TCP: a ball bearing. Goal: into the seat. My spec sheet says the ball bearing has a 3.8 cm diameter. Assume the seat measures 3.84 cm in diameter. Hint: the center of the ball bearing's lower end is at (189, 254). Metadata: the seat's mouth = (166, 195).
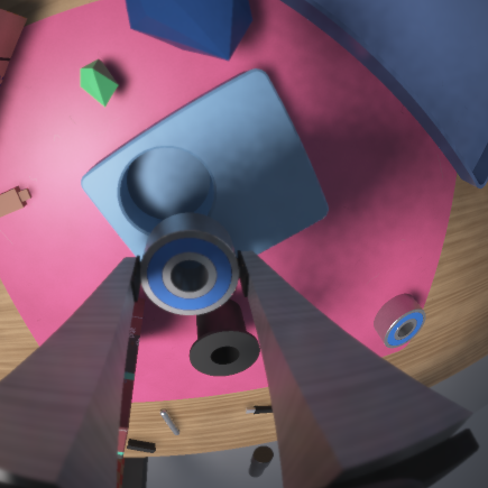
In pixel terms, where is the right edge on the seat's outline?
(214, 195)
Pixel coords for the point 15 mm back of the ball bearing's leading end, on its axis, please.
(189, 272)
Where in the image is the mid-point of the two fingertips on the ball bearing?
(189, 262)
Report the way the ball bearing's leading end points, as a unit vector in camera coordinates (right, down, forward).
[0.02, -0.42, 0.91]
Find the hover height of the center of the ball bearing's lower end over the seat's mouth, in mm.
3.7 mm
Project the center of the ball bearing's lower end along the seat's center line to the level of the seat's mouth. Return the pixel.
(189, 250)
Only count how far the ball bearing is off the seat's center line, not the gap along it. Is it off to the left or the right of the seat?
right
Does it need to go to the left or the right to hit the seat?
left
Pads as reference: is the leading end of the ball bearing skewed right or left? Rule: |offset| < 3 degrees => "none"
none
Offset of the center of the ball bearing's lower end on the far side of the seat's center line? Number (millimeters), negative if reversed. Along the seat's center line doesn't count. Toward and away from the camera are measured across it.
+25.3
